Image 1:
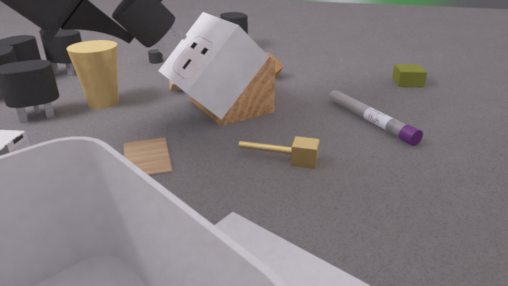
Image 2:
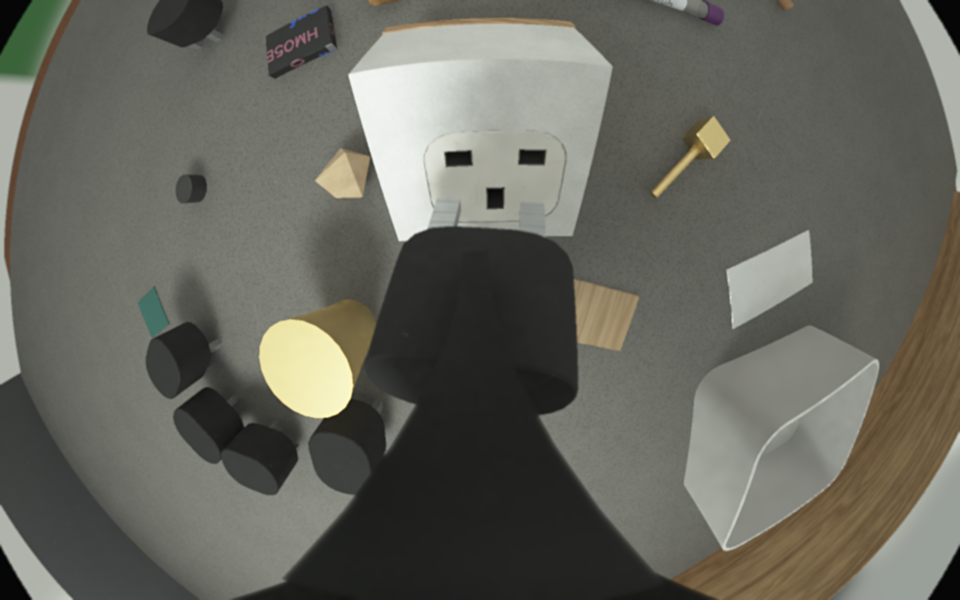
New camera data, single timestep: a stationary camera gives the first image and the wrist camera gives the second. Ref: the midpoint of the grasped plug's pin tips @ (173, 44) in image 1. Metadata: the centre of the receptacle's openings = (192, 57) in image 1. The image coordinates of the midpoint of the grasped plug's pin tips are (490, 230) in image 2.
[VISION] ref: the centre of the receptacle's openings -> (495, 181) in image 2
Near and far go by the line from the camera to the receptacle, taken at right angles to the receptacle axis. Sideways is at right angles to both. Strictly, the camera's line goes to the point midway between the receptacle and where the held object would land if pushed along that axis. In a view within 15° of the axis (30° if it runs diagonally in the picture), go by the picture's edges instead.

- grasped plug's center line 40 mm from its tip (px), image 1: (135, 8)
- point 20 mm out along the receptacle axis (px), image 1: (175, 42)
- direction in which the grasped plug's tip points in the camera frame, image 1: [0.62, 0.56, 0.55]
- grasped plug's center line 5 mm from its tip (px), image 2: (488, 242)
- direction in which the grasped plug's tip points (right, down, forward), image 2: [0.11, -0.82, 0.56]
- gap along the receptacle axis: 19 mm
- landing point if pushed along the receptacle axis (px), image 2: (488, 187)
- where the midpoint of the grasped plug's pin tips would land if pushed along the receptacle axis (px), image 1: (189, 58)

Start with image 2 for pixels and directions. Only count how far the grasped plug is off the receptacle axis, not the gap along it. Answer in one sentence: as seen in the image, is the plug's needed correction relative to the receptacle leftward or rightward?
Its needed correction is rightward.

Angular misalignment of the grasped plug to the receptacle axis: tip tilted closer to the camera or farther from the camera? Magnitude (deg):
farther, 4 degrees

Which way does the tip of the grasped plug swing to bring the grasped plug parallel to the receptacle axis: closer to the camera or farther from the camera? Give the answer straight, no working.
closer

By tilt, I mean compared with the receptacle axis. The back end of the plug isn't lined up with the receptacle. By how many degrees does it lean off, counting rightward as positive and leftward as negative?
-7°

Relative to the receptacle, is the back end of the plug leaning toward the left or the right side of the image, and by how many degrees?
Toward the left side, 7 degrees

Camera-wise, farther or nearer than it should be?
Farther

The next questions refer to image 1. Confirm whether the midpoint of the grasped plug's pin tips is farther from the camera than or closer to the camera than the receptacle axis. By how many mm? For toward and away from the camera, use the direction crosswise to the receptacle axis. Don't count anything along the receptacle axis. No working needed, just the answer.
farther, 2 mm

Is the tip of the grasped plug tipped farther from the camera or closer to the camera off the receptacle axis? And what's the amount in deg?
closer, 7 degrees

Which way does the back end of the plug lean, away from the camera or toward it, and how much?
Away from the camera, 7 degrees.
